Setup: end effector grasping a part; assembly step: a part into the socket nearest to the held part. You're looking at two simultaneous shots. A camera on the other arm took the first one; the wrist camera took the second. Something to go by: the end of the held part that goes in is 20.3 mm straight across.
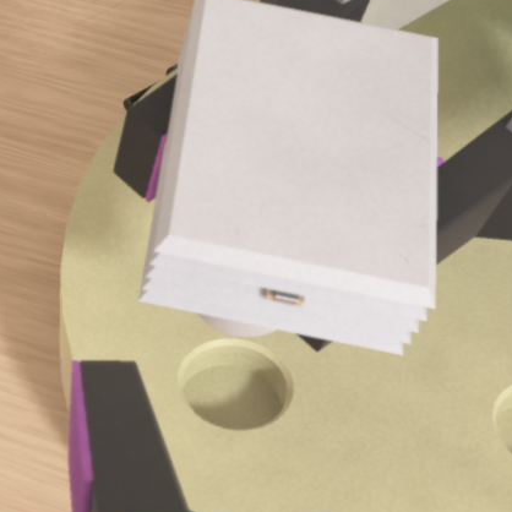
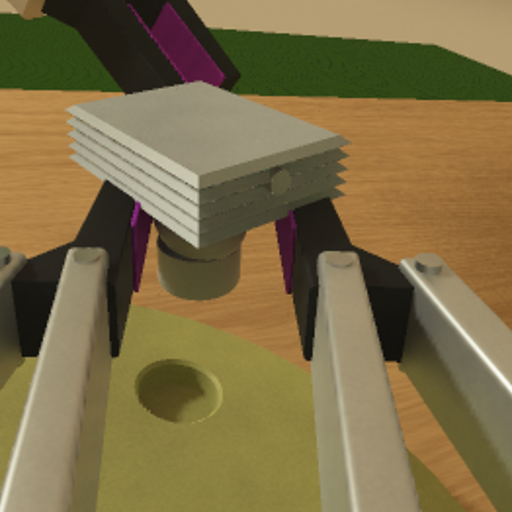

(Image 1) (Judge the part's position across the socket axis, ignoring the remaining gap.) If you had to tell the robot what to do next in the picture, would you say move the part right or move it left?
I'd say move it right.

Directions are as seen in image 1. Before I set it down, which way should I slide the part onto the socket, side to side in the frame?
Right

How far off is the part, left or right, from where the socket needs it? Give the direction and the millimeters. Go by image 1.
3.0 mm left

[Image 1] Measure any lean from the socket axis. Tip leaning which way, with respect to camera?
Away from the camera.

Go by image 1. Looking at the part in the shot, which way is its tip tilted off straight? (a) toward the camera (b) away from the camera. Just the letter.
b

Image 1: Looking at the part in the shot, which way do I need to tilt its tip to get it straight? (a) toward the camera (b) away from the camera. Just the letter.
a

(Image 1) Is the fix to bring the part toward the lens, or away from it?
Away from the lens, 4.1 mm.

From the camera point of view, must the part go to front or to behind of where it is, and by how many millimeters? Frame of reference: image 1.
To behind, 4.1 mm

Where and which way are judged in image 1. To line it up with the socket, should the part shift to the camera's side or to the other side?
the other side

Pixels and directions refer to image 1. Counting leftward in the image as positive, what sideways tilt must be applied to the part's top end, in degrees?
7°
